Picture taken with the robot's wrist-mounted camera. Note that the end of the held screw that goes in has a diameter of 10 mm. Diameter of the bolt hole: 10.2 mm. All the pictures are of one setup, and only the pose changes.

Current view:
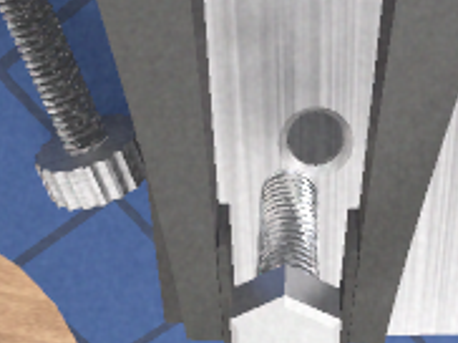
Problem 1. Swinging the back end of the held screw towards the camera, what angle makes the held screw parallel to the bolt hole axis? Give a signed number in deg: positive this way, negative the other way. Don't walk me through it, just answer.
7
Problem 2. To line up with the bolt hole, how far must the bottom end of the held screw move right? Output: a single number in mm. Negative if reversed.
5.2
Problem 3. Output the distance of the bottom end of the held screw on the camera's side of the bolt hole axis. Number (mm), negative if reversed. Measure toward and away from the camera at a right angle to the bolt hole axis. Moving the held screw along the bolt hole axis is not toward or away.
-0.7
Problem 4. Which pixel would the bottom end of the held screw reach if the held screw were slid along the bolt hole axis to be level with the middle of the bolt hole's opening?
(287, 149)

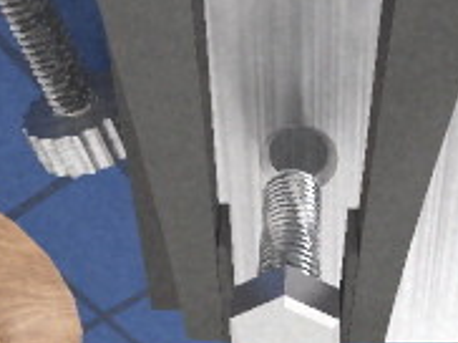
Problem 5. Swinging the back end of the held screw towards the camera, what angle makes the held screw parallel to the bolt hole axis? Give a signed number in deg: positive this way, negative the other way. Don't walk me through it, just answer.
0
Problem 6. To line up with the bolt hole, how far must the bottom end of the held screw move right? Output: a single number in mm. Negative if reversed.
0.9
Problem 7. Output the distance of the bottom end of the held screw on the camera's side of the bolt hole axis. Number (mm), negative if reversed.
-2.6
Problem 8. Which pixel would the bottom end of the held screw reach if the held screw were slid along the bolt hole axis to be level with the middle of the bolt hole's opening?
(293, 172)

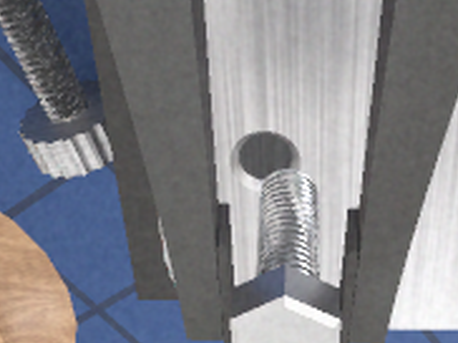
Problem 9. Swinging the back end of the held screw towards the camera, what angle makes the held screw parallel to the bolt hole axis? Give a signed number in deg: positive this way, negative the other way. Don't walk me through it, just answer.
0
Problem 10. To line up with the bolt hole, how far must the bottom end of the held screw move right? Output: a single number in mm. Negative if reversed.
-4.3
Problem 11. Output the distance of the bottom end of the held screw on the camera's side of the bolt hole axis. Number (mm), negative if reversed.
9.8
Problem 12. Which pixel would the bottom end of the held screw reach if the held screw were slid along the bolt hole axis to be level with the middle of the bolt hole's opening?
(290, 116)

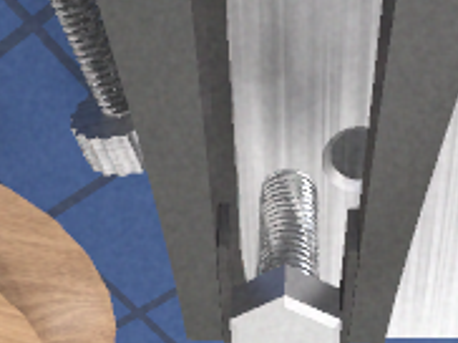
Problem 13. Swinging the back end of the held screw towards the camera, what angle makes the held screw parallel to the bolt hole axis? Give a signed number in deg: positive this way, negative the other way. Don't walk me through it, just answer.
0
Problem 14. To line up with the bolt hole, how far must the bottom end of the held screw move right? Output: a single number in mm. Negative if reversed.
12.1
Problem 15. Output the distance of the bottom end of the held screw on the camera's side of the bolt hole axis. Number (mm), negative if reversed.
1.8
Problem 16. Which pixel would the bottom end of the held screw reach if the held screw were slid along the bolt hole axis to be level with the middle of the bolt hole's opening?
(290, 152)

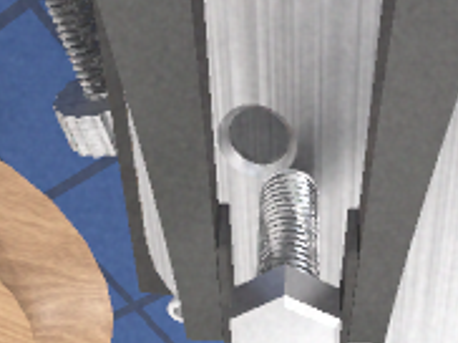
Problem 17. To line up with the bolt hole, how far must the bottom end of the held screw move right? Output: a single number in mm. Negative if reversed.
-7.7
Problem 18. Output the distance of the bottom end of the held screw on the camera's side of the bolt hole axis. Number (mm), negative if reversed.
-4.6
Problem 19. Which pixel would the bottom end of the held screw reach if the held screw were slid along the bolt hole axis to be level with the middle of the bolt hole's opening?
(292, 181)

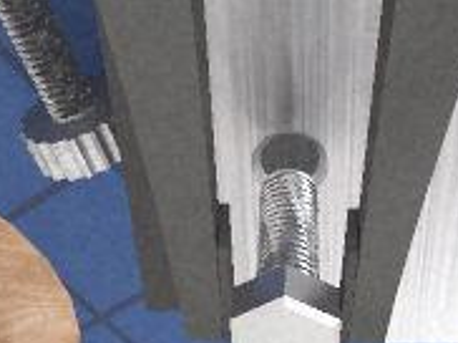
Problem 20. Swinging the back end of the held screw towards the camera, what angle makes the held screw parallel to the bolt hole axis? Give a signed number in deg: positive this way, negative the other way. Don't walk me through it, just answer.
0
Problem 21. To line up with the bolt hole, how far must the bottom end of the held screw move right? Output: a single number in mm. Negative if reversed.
0.0
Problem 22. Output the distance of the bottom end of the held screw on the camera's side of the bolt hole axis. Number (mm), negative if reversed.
0.0
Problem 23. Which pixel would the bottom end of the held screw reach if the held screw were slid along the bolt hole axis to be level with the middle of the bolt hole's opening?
(289, 164)

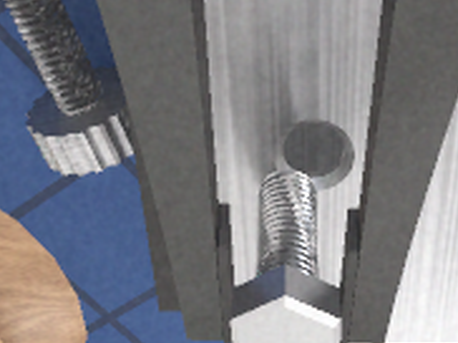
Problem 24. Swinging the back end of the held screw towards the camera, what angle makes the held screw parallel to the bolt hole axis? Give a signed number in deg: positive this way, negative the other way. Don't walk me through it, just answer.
0
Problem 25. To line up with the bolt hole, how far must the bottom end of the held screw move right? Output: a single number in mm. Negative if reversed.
4.2
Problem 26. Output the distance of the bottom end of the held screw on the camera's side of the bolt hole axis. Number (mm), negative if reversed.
-6.0
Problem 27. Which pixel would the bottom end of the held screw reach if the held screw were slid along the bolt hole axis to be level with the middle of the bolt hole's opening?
(287, 187)

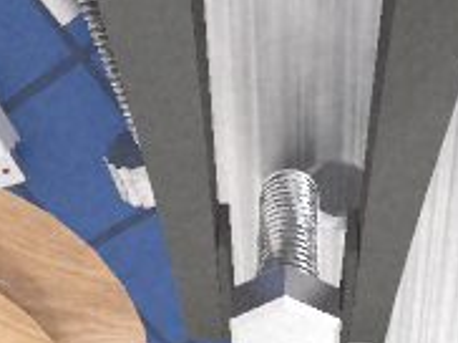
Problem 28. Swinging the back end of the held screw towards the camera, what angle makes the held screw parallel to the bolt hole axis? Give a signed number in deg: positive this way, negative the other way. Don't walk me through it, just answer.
2
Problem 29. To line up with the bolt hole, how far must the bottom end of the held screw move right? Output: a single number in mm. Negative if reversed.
7.8
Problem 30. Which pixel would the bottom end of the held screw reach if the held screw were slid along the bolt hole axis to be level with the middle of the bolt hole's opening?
(290, 189)
